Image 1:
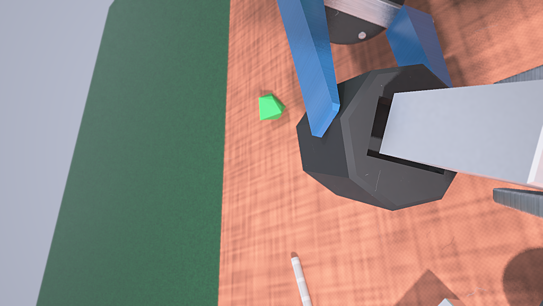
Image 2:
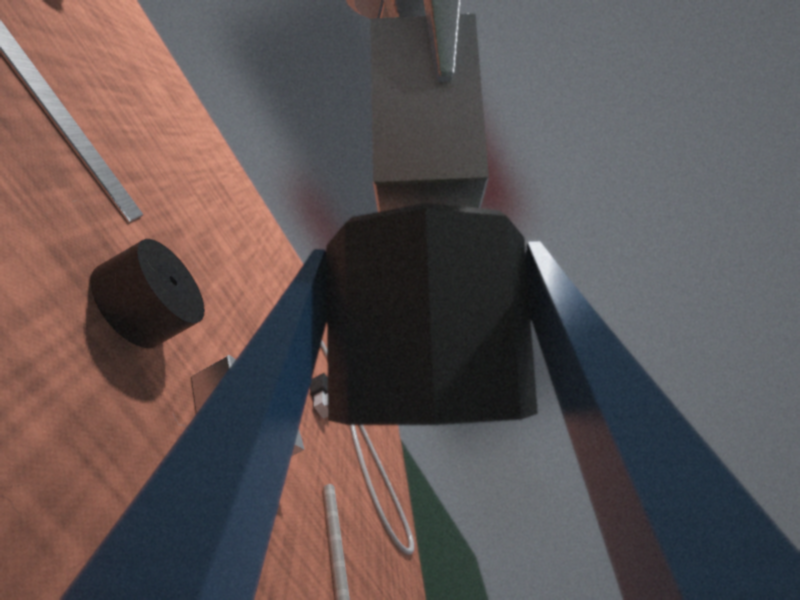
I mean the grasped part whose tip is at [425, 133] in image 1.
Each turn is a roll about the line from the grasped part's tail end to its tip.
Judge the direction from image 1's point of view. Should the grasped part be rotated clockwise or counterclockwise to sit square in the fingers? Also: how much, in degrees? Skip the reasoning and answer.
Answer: Counterclockwise, 13.6°
